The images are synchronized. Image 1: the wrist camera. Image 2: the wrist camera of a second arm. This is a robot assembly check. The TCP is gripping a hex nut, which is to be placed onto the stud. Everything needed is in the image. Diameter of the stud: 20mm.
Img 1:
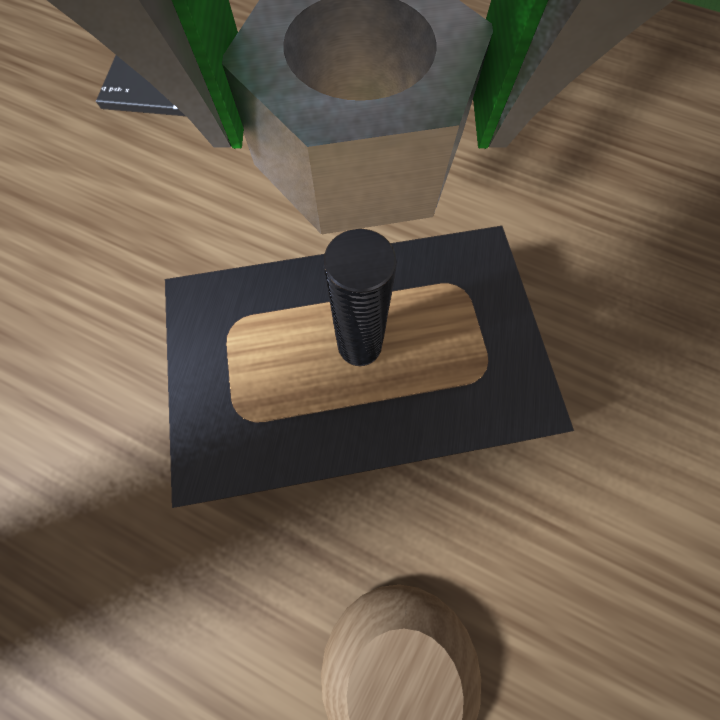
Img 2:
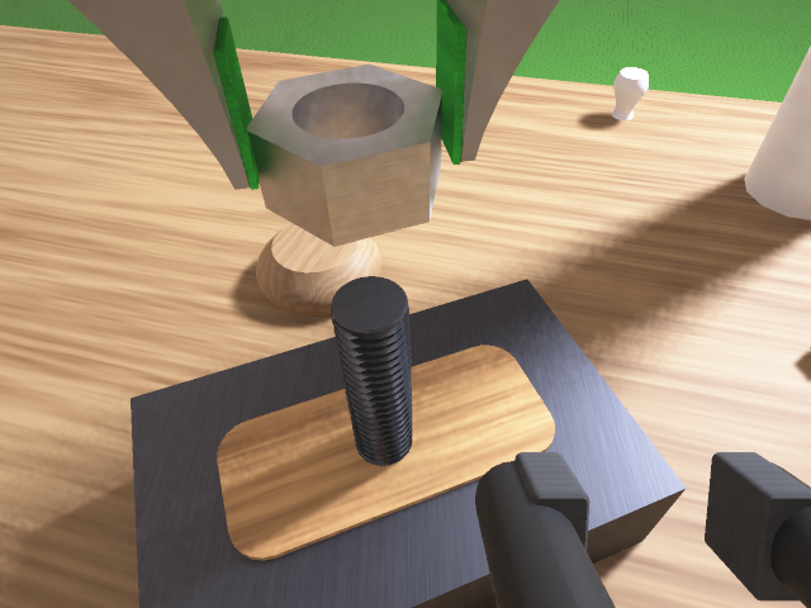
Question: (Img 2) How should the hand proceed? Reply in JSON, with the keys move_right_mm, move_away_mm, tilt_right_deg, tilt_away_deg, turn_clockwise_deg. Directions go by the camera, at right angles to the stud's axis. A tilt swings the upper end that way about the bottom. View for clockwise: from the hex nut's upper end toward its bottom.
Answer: {"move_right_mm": 0.0, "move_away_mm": -0.1, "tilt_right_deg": 0, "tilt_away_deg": 0, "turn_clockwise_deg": 0}
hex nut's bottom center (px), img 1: (359, 150)
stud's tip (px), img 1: (359, 258)
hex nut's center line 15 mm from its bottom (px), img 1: (359, 59)
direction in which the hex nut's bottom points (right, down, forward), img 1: [0.00, 0.30, 0.96]
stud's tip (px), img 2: (369, 301)
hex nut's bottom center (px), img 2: (357, 187)
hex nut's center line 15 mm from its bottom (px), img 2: (349, 119)
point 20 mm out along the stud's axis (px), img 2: (362, 240)
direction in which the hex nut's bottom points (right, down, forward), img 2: [0.02, 0.68, 0.74]
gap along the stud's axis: 33.9 mm
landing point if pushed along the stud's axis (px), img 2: (369, 301)
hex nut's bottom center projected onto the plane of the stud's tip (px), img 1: (359, 258)

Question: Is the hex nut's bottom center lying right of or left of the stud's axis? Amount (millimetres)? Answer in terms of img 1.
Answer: 0.0 mm
